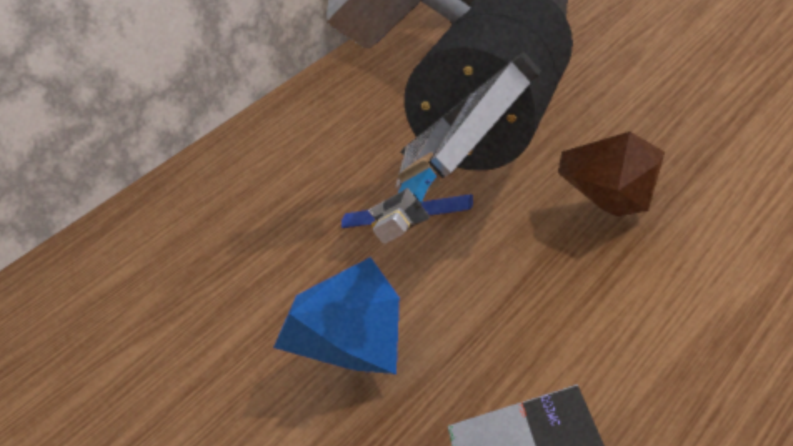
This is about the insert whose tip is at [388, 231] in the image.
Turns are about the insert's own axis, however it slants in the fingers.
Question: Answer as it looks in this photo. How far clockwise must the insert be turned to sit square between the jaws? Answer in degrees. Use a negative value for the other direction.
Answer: -8
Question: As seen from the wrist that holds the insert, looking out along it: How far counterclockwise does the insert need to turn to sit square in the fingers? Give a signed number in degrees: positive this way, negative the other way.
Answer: -8
